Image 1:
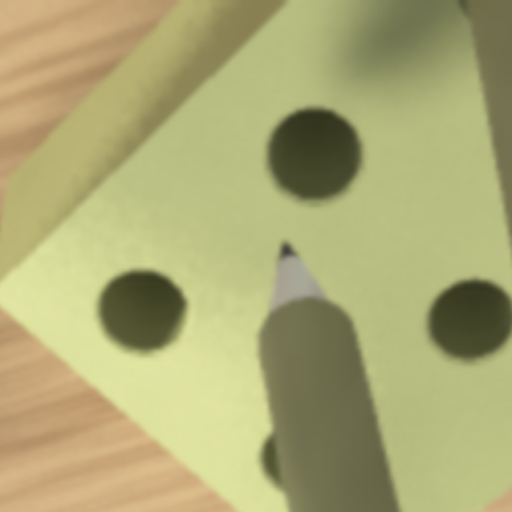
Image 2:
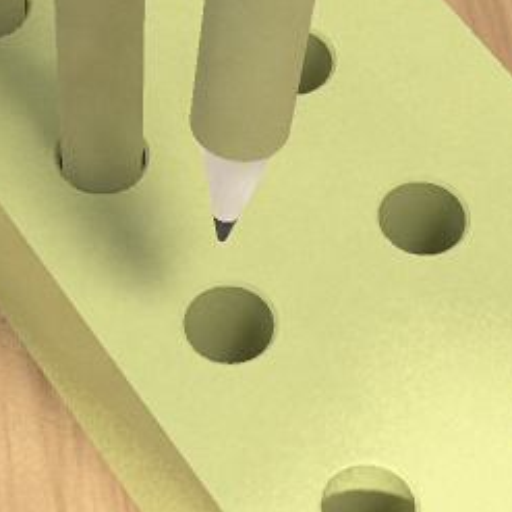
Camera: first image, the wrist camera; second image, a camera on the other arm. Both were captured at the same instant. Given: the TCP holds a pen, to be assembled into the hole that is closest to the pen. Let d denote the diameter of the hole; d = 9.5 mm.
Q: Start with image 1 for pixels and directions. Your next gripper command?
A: Swing the pen's rear end 5.8° left and 2.4° towards the camera, pivoting on its leading end. Move the pen 3 mm right and 1 mm away from the camera. Then push it straight in.
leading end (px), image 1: [285, 246]
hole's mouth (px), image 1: [315, 156]
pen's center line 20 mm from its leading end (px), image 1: [313, 370]
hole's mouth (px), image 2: [229, 321]
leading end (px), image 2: [221, 237]
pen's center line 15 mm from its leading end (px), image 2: [239, 128]
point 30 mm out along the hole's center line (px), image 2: [245, 147]
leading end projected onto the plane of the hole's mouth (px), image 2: [212, 346]
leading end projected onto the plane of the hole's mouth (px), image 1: [282, 145]
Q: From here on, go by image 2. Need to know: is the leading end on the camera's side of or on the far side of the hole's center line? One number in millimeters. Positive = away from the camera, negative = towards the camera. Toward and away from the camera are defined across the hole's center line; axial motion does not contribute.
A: -3
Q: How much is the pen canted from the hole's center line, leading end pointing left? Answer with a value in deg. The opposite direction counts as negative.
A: 2.7
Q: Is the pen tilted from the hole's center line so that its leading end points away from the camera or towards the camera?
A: towards
